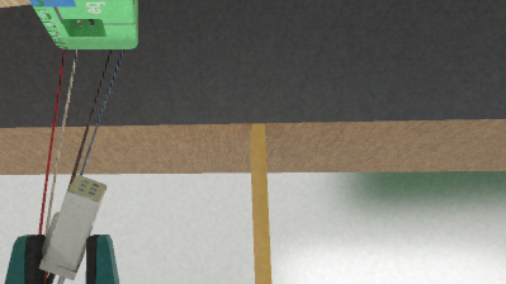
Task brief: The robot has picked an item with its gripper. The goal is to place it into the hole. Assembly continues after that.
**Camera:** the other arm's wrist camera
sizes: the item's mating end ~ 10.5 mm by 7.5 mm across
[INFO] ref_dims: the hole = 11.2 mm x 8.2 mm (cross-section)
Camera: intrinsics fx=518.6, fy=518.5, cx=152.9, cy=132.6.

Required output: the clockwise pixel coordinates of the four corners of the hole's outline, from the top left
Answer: (60, 18), (101, 18), (106, 37), (69, 37)
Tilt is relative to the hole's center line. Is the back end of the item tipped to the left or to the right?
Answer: left
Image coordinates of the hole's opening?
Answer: (84, 28)
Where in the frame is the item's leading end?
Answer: (88, 187)
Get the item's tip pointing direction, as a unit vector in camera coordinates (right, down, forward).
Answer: [0.34, -0.91, -0.26]
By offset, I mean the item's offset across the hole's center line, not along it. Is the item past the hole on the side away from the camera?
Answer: Yes
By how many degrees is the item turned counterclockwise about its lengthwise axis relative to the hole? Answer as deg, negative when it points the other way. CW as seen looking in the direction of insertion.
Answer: 0
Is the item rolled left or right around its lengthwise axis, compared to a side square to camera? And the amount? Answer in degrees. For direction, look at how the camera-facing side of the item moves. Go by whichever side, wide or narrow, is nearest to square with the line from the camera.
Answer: Left, 4°
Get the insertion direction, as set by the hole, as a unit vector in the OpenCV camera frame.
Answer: [0.00, -0.99, 0.14]
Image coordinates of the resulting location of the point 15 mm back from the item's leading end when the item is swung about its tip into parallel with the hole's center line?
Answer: (87, 257)
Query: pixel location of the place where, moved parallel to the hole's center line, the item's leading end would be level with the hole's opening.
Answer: (90, 43)
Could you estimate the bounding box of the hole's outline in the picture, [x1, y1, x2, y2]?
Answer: [60, 18, 106, 37]
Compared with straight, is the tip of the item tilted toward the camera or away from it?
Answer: The tip is tilted 26° toward the camera.
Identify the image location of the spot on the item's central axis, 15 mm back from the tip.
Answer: (68, 245)
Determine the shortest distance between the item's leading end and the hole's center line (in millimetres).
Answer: 9.9 mm
